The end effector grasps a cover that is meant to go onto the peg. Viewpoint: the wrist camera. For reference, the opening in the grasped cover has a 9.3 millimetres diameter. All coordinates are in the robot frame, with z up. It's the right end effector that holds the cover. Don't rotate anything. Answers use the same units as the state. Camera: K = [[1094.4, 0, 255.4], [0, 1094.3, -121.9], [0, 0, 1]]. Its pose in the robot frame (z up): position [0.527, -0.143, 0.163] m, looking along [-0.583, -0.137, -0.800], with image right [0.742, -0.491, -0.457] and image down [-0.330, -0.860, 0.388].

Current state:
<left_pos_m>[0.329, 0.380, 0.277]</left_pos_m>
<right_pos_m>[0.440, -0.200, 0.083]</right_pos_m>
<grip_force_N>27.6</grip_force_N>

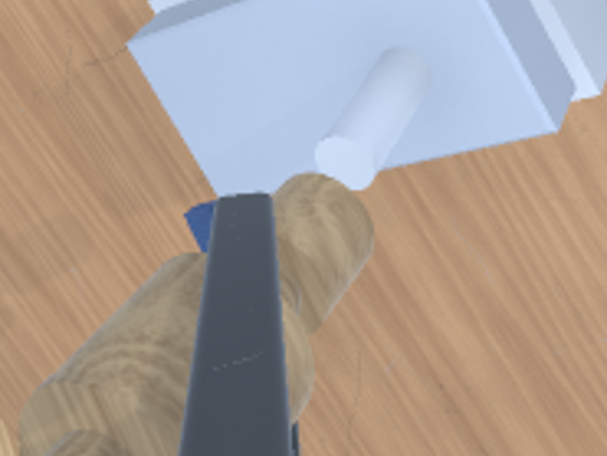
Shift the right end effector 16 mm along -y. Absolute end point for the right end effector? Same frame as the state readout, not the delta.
[0.440, -0.216, 0.083]
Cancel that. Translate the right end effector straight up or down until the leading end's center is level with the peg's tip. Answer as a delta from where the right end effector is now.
[0.000, 0.000, -0.012]
